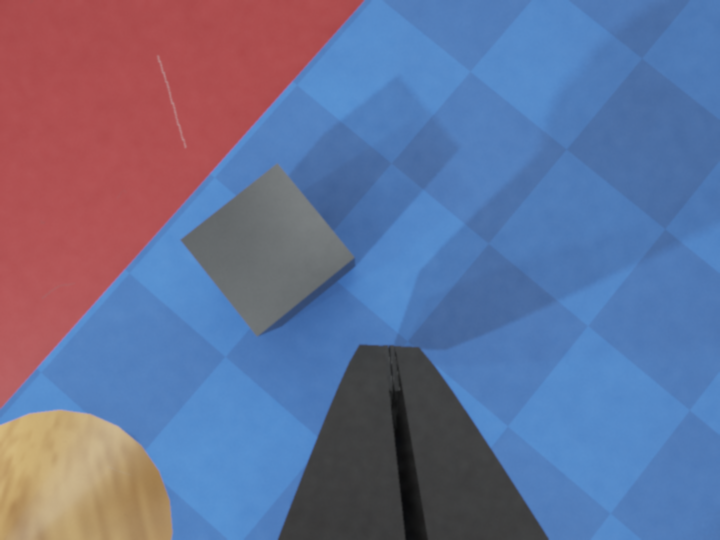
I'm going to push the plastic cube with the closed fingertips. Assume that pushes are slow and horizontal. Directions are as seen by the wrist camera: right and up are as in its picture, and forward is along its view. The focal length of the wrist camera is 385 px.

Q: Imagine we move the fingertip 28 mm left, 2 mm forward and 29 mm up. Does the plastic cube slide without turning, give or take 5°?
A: Yes
